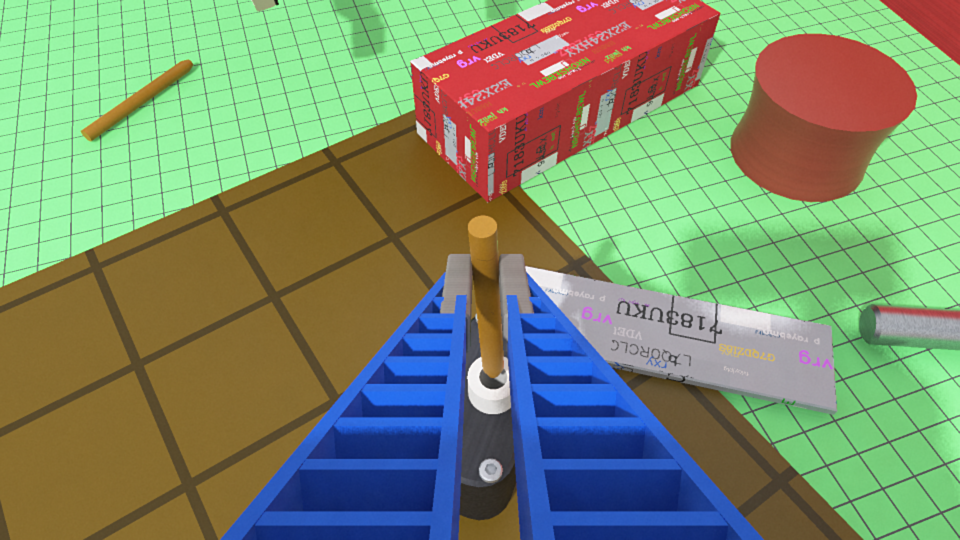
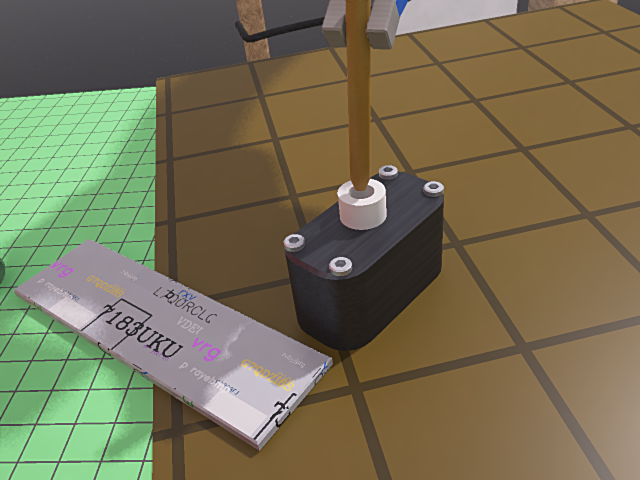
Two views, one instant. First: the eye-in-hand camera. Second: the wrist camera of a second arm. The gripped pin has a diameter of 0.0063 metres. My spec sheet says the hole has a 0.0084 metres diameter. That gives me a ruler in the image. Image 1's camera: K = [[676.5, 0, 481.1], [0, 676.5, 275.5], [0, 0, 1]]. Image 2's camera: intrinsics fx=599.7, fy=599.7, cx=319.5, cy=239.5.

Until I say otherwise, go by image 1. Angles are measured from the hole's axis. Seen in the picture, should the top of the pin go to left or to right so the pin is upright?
right
